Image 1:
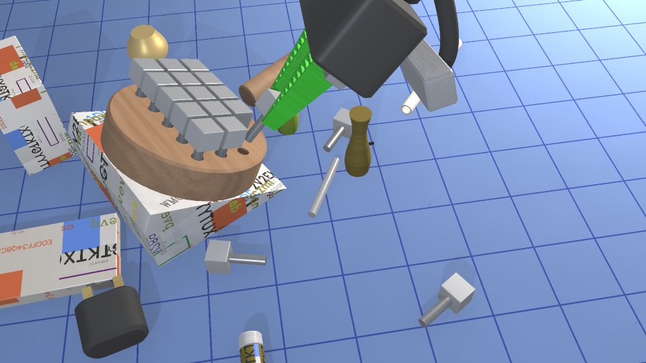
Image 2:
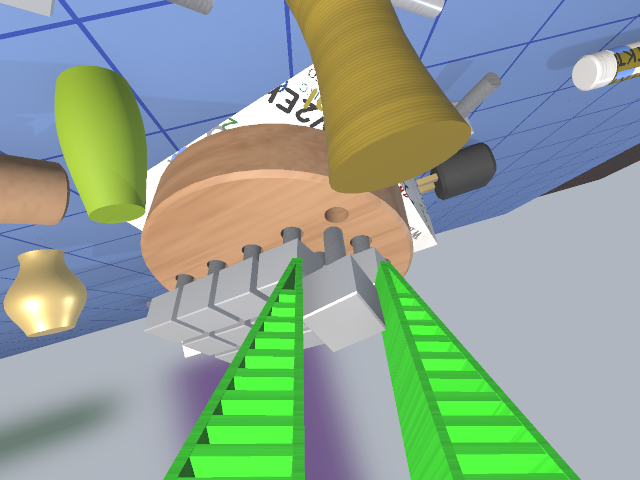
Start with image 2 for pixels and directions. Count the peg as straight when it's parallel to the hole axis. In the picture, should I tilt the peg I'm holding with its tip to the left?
No

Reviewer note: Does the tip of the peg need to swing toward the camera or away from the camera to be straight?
The tip needs to swing 17° toward the camera.

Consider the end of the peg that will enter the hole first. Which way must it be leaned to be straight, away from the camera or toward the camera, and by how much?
Toward the camera, 17°

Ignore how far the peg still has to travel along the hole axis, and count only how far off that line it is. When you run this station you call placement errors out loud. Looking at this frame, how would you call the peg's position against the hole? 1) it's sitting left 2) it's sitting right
1

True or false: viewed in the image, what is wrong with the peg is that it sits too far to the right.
False

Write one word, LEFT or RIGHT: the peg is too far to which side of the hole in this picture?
LEFT
